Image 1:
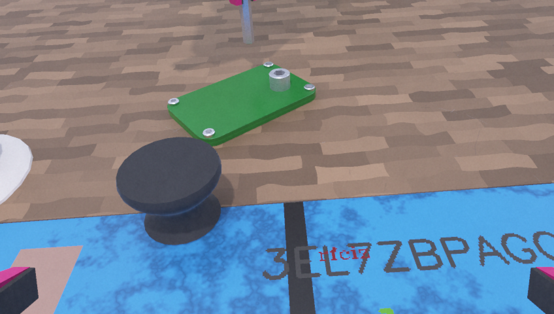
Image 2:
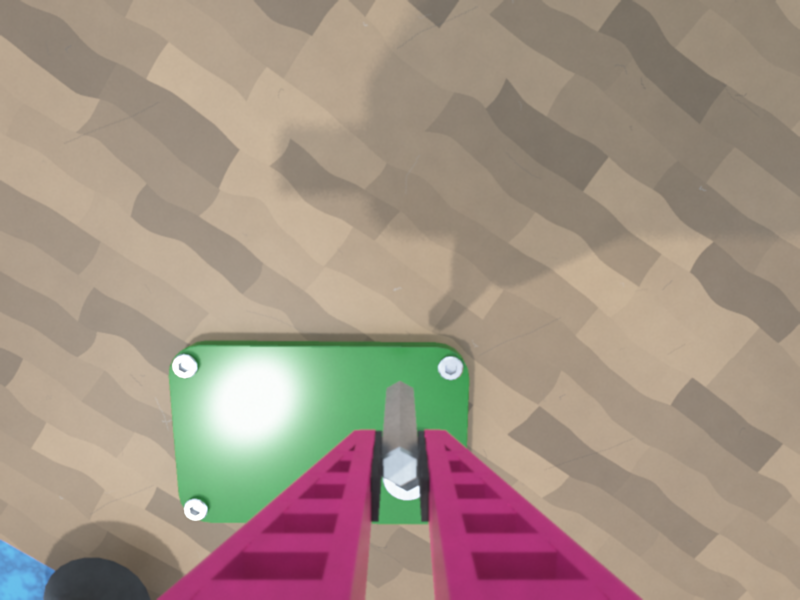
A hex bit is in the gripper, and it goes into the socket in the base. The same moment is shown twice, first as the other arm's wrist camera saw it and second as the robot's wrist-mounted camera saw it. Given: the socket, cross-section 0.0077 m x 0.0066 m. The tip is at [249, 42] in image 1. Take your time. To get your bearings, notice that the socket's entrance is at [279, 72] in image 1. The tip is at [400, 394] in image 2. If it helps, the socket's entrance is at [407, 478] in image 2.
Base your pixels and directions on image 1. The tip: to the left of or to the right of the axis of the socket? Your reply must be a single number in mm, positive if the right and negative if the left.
-17.5

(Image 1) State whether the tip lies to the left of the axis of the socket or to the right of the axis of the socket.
left

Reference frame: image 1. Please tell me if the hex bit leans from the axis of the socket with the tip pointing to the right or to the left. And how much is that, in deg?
0.0°

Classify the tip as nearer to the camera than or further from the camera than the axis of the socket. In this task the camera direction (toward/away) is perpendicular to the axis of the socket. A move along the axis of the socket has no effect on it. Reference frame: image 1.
further

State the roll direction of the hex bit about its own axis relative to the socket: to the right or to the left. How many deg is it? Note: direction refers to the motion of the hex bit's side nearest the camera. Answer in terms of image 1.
0.5° right
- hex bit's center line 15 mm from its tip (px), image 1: [246, 19]
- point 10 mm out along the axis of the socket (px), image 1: [278, 57]
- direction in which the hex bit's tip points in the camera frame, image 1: [0.05, 0.77, 0.64]
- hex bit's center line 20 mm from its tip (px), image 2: [400, 434]
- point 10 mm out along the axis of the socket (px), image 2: [408, 501]
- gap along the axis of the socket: 11.7 mm
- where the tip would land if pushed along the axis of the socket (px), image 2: [400, 377]
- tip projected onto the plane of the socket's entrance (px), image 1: [250, 59]
